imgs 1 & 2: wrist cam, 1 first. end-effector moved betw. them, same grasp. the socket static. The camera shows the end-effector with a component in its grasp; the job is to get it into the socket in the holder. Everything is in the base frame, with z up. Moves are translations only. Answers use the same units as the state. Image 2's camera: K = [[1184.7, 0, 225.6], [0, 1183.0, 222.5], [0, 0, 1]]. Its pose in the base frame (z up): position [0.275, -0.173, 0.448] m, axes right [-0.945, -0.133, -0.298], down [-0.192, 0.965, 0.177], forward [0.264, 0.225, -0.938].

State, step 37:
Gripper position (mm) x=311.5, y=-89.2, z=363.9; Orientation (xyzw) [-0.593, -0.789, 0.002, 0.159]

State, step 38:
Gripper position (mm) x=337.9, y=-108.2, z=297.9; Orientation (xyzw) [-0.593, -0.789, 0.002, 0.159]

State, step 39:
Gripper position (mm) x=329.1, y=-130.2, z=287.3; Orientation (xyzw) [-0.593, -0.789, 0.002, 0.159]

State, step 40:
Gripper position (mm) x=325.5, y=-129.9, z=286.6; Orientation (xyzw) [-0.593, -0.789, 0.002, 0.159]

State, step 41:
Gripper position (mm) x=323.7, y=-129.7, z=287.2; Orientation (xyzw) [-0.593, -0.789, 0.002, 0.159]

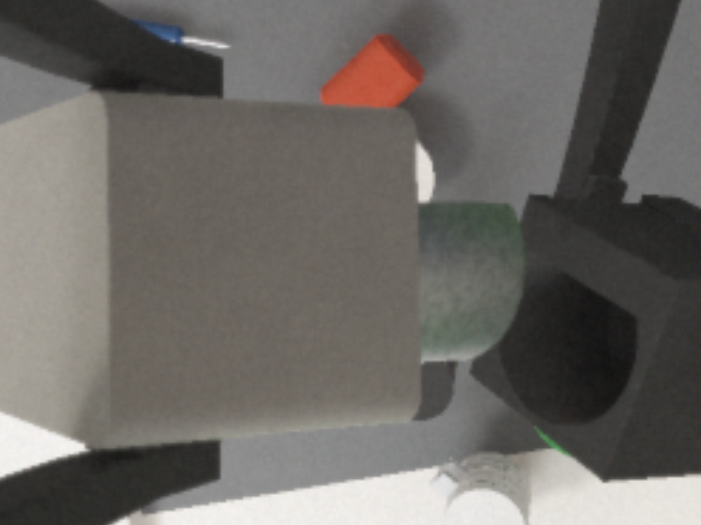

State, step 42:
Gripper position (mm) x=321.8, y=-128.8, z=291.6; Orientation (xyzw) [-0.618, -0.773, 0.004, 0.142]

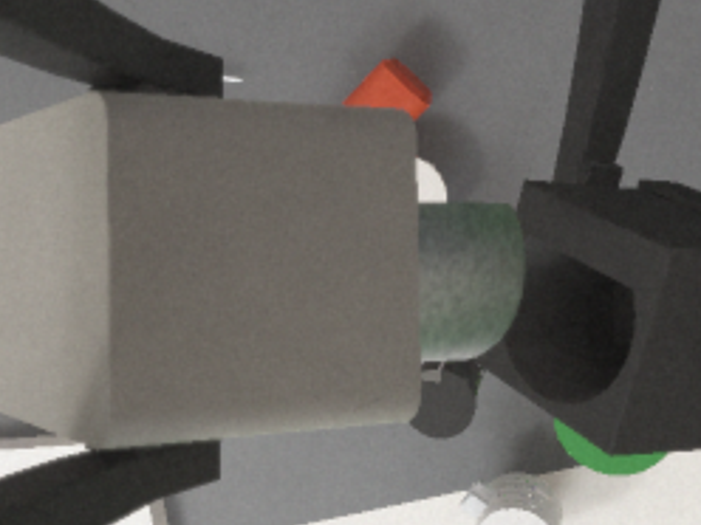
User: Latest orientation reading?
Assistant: [-0.618, -0.773, 0.004, 0.142]
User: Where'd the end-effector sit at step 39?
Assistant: x=329.1, y=-130.2, z=287.3
